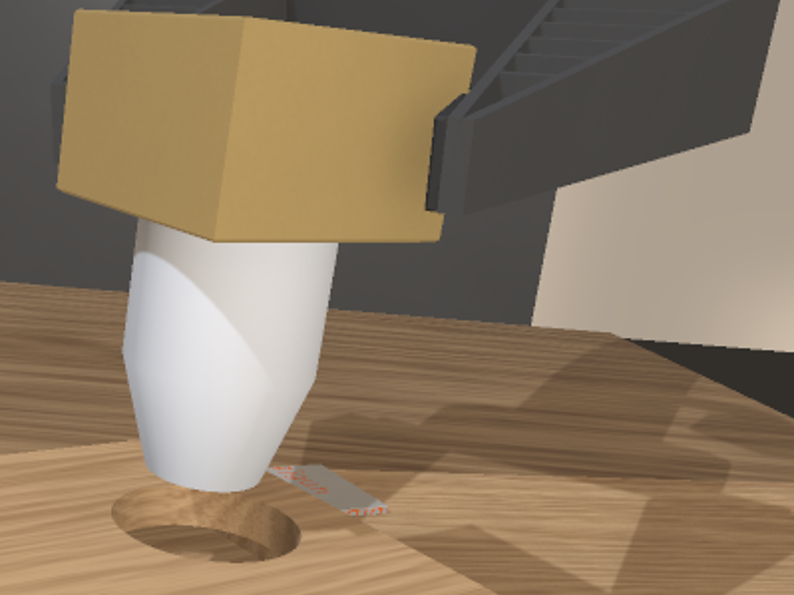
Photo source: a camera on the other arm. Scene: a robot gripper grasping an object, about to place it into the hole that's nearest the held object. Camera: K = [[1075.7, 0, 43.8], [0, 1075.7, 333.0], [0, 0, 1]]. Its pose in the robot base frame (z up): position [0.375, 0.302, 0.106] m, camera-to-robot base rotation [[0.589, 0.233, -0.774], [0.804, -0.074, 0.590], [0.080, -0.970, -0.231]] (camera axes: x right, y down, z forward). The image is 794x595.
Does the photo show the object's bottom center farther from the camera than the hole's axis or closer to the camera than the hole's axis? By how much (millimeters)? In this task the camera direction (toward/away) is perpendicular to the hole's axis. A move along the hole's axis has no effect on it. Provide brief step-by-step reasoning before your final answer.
Bottom at (202,468), hole at (205,520)
Gap along the axis ≈ 9.1 mm
Pushed straight in, it lands at (196,518)
Its miss has a component of 1.2 px farther from the camera
Scale that way ≈ 2.24 px/mm
Offset = 1.2 / 2.24 = 0.5 mm
Answer: farther, 0.5 mm
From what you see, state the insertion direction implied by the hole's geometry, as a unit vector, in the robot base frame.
[0.00, 0.00, -1.00]
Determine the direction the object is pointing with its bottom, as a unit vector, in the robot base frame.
[-0.03, 0.00, -1.00]
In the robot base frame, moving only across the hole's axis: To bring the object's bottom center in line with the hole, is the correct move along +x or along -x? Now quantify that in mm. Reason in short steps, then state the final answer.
Move right ≈ 1.5 mm, along [0.73, 0.68, 0.00]
Move farther from the camera ≈ -0.5 mm, along [-0.68, 0.73, 0.00]
x: 1.5 × 0.73 + -0.5 × -0.68 = 1.4 mm
Answer: +x, 1.4 mm
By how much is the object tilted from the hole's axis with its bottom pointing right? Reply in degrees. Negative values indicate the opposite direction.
-1
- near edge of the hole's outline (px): (200,559)
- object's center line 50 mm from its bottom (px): (245,171)
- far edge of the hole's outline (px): (208,487)
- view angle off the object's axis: 69°
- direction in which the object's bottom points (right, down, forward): [-0.10, 0.96, 0.26]
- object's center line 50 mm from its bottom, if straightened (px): (238,170)
